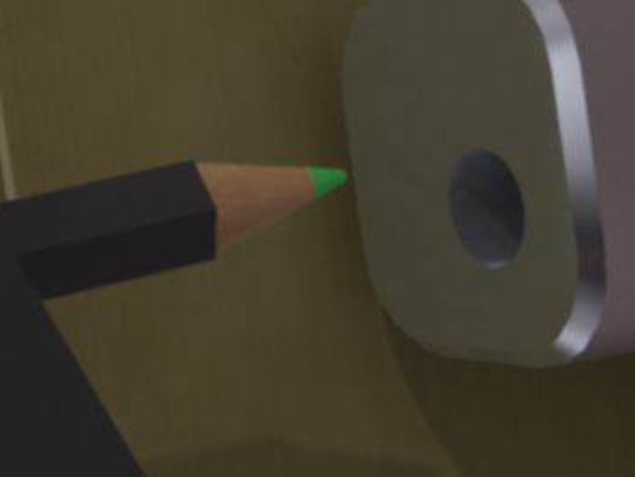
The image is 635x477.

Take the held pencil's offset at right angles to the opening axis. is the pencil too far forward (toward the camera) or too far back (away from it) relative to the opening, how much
too far forward, 0.7 mm
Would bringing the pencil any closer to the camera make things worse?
Yes
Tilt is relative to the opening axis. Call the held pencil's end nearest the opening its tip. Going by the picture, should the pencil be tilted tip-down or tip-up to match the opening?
tip-down
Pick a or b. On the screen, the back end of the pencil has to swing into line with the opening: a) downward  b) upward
b
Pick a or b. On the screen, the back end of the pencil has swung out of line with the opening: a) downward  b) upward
a
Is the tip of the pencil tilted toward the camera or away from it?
toward
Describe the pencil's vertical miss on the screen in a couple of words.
Too far up
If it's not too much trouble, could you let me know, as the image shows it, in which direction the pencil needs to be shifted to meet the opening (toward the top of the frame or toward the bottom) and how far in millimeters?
Toward the bottom of the frame, 4.3 mm
